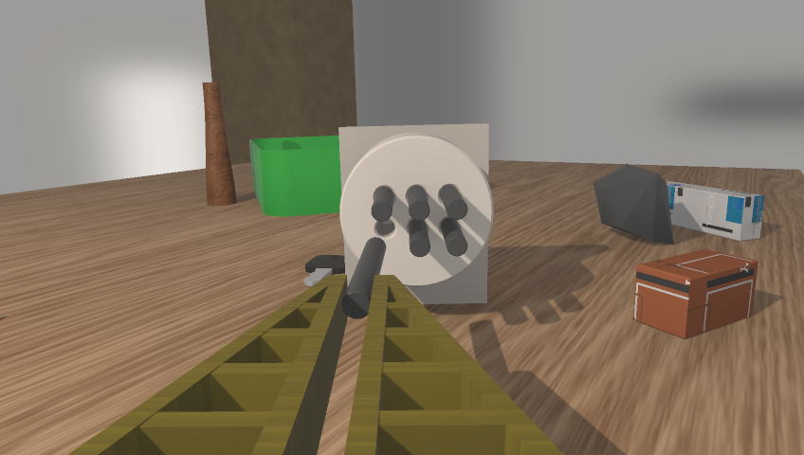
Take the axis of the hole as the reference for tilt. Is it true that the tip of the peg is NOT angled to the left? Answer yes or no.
yes
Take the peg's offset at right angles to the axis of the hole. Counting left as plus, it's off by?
2.2 mm
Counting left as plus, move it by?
-2.2 mm
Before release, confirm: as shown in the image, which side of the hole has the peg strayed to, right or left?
Left
